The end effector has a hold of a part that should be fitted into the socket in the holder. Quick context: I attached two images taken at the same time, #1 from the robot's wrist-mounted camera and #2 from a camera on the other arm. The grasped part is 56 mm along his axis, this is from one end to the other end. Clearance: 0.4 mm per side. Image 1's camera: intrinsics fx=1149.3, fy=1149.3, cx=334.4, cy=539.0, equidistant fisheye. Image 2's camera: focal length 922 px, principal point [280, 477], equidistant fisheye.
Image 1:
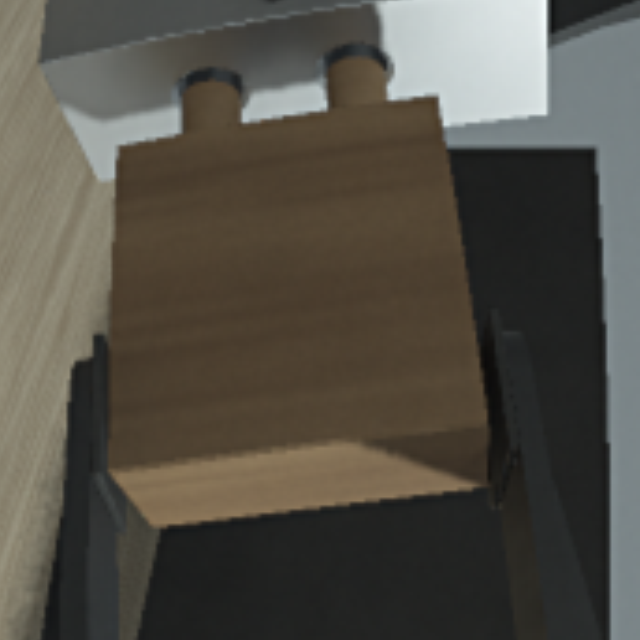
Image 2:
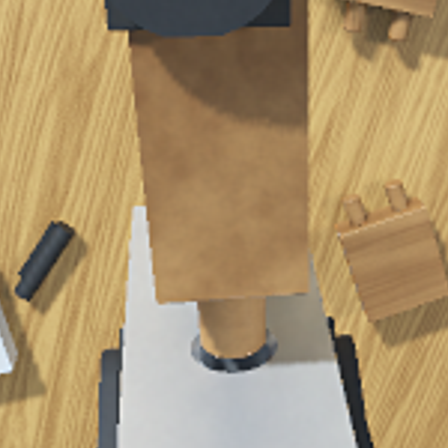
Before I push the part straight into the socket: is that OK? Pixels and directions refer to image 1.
Yes. It's lined up and straight, so slide it straight in.

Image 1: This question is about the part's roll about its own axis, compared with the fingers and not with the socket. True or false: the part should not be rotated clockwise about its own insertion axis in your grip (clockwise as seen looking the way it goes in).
False

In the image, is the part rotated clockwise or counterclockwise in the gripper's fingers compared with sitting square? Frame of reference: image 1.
counterclockwise

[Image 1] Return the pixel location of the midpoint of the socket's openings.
[282, 82]

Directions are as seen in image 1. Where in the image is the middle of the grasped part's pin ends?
[282, 85]

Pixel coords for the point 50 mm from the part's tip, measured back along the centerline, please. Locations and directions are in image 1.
[303, 430]

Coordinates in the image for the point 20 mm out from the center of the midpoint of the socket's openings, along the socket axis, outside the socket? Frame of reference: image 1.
[289, 202]

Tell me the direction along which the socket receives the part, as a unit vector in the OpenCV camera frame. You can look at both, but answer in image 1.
[-0.07, -0.93, 0.36]

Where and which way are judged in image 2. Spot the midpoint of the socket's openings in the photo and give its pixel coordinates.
[229, 302]

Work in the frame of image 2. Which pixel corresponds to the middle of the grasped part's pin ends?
[229, 299]

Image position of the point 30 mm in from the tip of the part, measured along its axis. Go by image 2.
[216, 73]

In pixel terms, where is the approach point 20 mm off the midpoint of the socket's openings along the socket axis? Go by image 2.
[221, 159]

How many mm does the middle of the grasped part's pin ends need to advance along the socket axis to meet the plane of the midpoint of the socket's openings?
0.5 mm

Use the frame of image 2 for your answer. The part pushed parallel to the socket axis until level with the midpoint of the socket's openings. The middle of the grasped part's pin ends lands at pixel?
[229, 302]

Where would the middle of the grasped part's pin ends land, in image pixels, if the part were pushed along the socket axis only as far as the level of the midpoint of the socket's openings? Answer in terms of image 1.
[282, 82]
